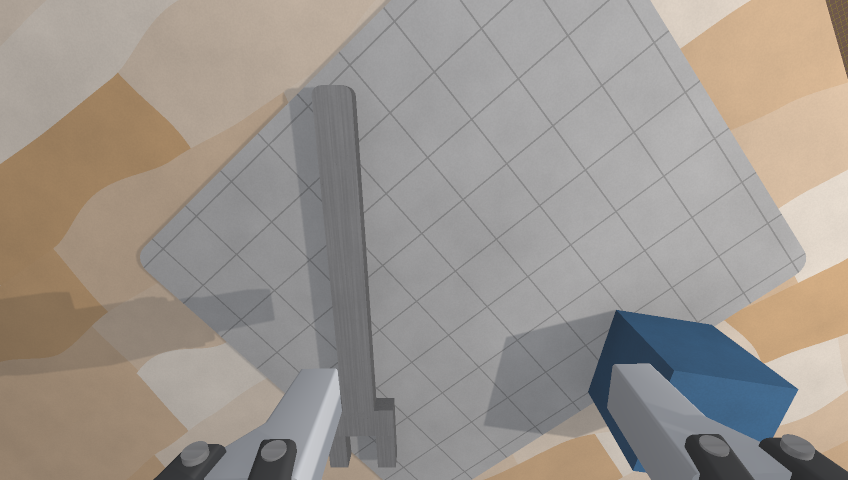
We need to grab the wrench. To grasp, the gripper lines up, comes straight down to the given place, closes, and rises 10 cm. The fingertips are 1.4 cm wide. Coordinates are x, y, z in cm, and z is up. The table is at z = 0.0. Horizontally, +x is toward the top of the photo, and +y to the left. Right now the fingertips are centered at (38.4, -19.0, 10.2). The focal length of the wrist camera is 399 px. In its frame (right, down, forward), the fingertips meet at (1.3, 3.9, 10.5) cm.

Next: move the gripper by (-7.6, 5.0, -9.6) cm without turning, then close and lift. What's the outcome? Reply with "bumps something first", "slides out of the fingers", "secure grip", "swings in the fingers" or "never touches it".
secure grip

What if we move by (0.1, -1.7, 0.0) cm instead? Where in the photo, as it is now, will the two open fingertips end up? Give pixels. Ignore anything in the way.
(402, 389) and (674, 385)

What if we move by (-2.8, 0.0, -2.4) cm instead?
(359, 414) and (568, 412)
